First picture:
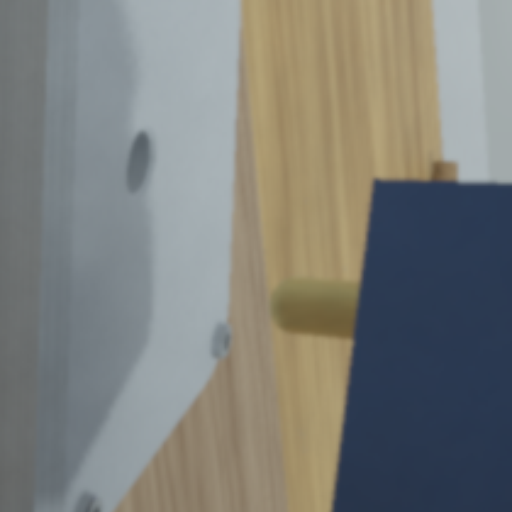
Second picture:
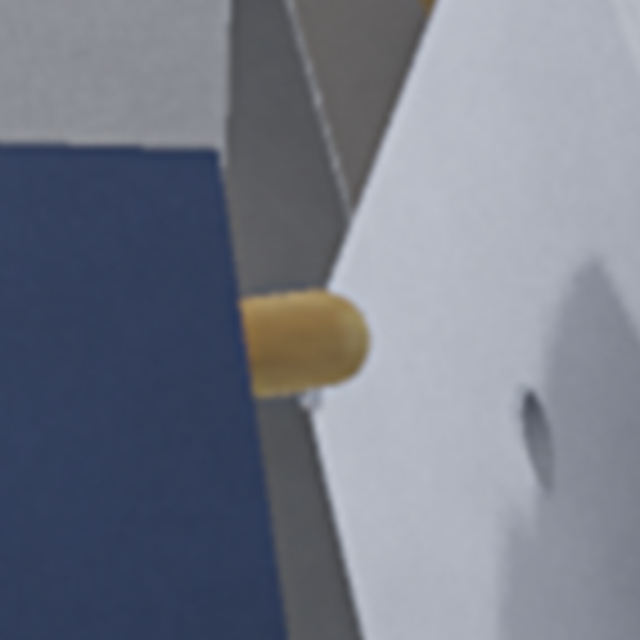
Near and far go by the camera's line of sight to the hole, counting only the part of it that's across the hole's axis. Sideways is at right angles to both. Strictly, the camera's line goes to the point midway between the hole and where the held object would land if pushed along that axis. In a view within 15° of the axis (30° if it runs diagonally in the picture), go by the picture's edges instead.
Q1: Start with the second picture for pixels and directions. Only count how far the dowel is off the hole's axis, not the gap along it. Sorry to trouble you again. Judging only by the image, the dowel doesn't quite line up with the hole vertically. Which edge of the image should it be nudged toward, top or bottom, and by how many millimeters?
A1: Bottom, 7 mm
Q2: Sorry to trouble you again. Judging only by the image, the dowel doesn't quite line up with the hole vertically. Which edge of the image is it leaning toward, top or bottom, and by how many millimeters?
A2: Top, 7 mm
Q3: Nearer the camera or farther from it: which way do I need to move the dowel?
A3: Farther from it.
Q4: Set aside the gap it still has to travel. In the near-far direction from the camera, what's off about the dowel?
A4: It's too near the camera.
